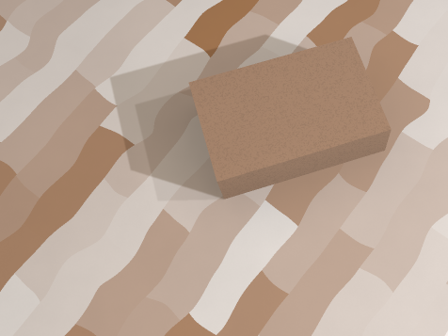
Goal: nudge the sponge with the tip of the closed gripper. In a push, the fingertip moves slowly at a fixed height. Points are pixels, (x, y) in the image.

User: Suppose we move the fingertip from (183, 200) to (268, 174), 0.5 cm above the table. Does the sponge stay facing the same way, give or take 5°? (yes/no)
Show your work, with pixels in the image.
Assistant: In the image, it goes mostly right.
The center of mass is at (288, 117). Projected to the push's height, it's at (289, 124).
The push's line passes below the center of mass.
Pushing right, below the center of mass, turns it counterclockwise.
Answer: no
